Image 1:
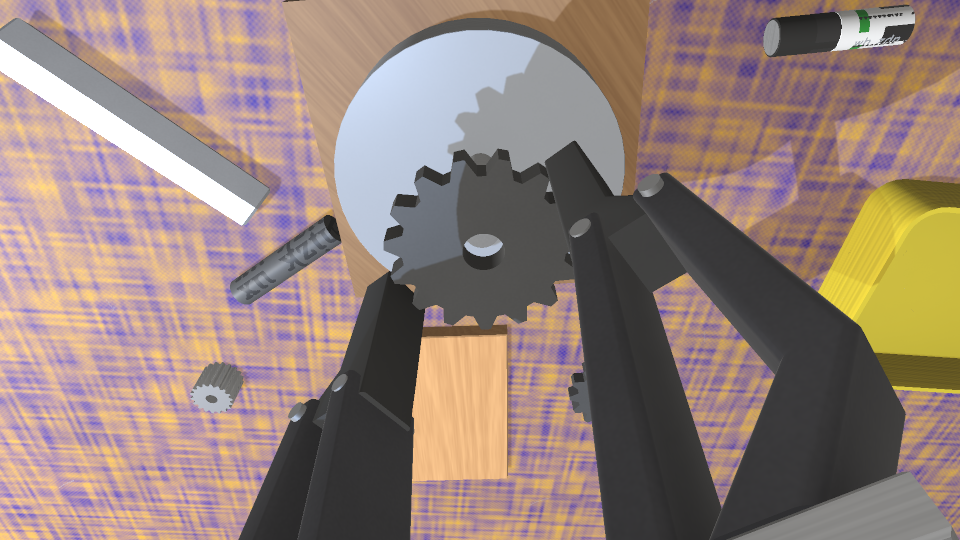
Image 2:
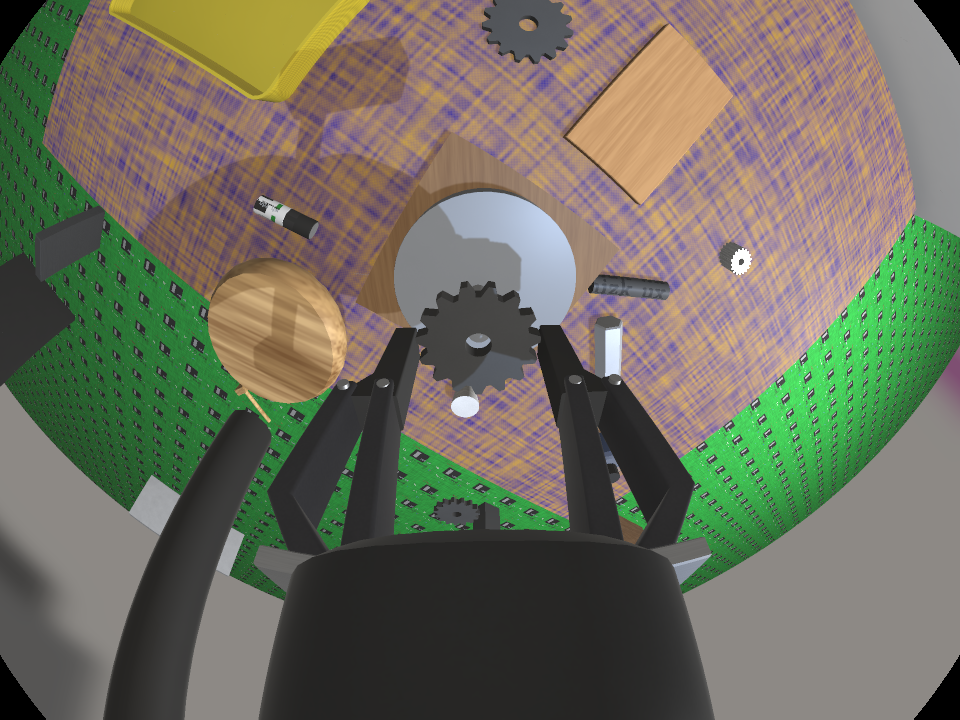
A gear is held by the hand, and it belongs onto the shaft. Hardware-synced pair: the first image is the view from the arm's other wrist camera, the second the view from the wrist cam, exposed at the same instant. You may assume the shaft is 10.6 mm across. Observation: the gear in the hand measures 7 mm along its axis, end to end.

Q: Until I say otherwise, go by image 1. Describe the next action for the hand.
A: It's lined up and straight, so slide it straight on.
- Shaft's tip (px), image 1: (482, 232)
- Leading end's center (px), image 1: (483, 239)
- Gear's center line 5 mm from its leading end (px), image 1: (483, 247)
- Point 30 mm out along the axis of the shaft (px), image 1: (483, 291)
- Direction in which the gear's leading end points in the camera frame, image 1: [-0.01, -0.55, 0.83]
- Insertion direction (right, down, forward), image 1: [-0.01, -0.55, 0.83]
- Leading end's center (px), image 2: (478, 337)
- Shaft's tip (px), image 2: (479, 332)
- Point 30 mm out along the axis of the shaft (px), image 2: (479, 369)
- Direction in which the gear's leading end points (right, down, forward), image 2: [-0.01, -0.55, 0.83]
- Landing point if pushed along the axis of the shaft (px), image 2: (478, 332)
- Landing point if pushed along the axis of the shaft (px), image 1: (483, 232)
